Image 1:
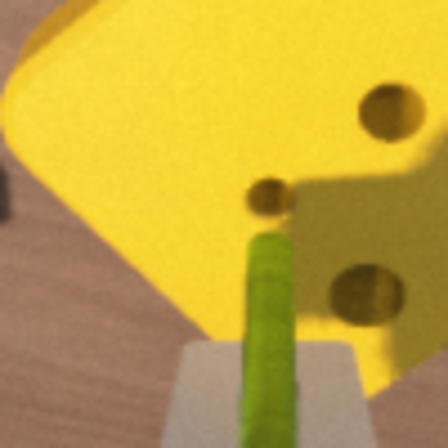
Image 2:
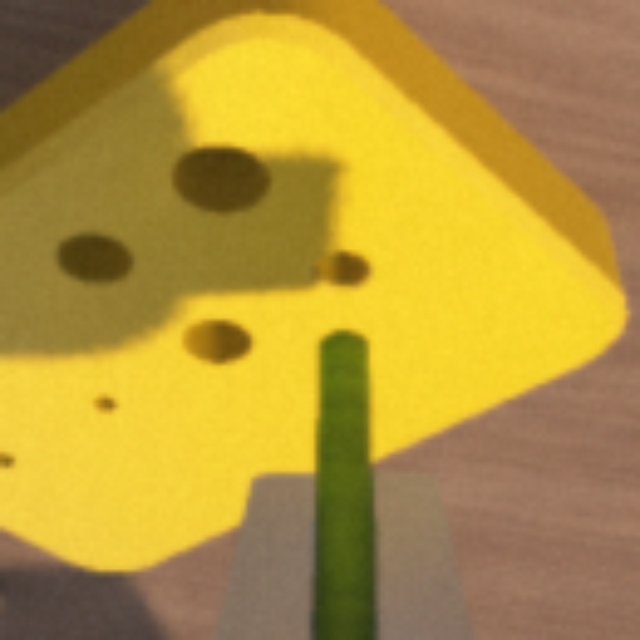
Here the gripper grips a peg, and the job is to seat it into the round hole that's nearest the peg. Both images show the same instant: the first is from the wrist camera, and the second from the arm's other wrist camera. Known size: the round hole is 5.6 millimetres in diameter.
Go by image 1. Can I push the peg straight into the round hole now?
Yes. It's lined up and straight, so guide it straight in.
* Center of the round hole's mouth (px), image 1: [270, 200]
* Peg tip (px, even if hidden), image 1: [269, 247]
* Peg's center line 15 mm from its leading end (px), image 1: [269, 348]
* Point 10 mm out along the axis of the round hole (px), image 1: [270, 255]
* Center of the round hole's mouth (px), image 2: [342, 272]
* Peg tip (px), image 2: [343, 343]
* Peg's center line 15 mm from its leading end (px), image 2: [344, 487]
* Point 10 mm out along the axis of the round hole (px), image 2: [342, 354]
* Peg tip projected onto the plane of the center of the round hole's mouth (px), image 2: [343, 272]
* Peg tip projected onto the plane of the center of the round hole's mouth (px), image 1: [269, 200]

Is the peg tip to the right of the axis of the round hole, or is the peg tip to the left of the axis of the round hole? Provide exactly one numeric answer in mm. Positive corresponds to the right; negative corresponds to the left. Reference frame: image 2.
0
